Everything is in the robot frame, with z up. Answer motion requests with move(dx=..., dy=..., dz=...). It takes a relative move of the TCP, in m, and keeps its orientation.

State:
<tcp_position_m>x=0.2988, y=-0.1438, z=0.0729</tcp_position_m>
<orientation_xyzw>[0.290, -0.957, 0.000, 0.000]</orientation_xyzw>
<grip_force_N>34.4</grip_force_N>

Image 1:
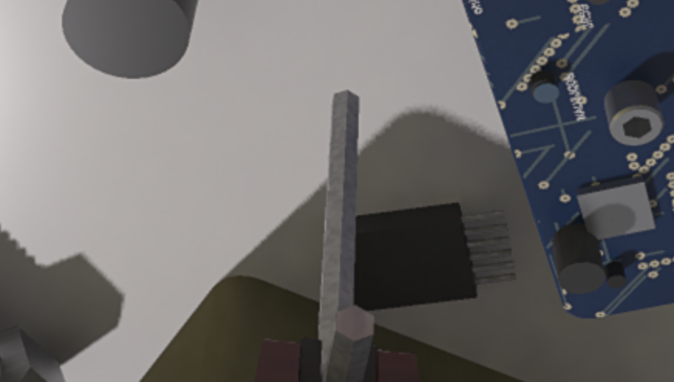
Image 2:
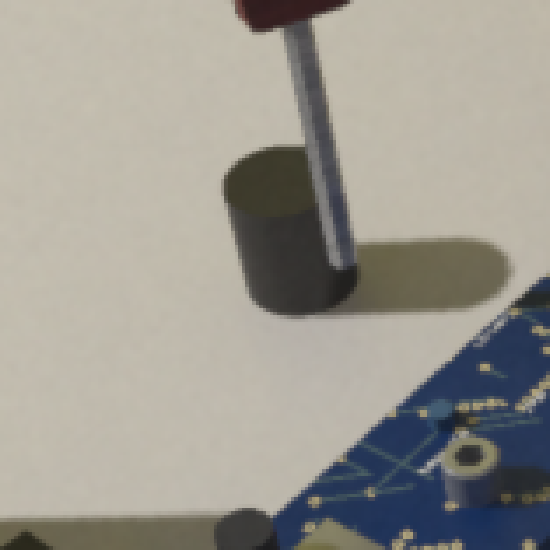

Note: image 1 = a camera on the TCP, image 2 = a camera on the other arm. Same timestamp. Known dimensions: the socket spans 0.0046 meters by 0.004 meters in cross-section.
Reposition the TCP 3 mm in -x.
move(dx=-0.0030, dy=0.0000, dz=0.0000)

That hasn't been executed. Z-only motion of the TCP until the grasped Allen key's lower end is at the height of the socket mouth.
move(dx=0.0000, dy=0.0000, dz=-0.0023)
